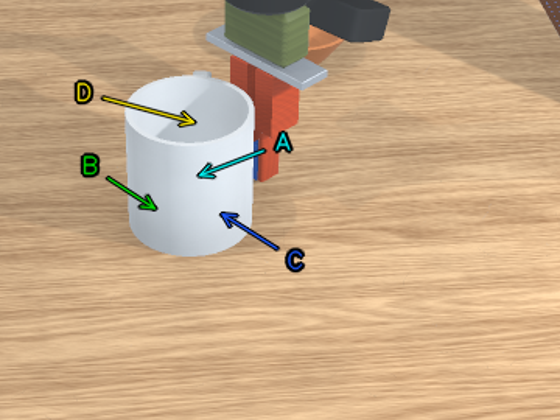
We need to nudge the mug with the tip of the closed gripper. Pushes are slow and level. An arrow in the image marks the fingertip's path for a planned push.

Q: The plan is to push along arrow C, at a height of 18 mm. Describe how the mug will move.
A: It slides along with almost no turn.
